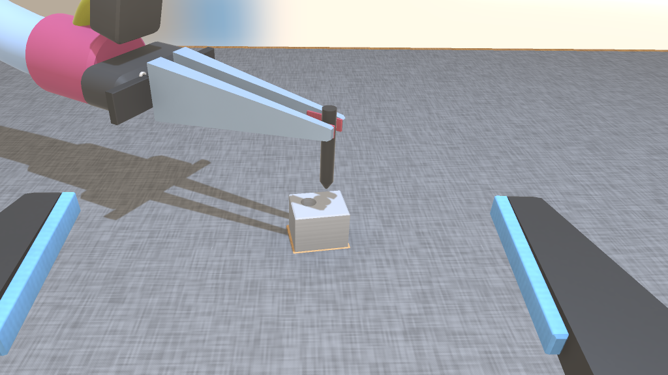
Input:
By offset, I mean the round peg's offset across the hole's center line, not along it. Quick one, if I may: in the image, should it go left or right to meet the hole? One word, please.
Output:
left

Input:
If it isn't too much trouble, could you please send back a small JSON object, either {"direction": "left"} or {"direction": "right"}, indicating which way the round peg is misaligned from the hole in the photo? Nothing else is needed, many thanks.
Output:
{"direction": "right"}

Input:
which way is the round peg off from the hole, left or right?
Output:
right
